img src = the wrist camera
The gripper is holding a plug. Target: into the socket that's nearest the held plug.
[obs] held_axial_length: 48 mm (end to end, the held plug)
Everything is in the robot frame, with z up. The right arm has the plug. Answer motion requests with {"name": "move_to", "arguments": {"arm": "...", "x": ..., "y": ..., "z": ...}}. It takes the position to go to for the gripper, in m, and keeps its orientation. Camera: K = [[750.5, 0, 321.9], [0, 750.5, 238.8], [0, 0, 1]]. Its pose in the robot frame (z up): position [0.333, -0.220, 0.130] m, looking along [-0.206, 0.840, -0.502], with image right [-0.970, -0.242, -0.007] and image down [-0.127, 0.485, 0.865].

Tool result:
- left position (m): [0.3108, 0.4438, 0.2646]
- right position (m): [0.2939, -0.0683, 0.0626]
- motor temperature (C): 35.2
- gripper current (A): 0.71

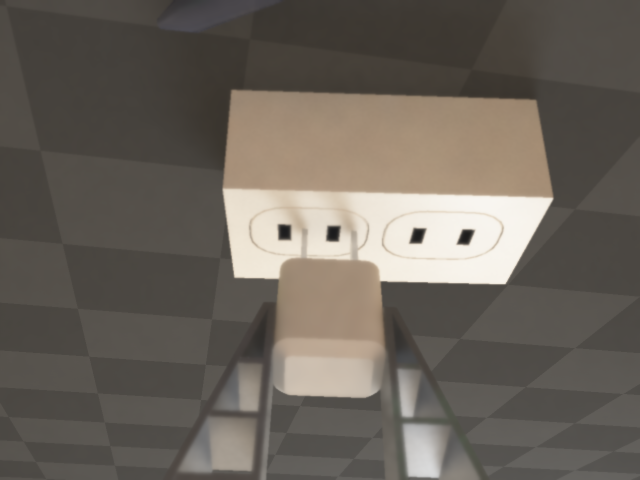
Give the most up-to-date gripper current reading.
0.71 A
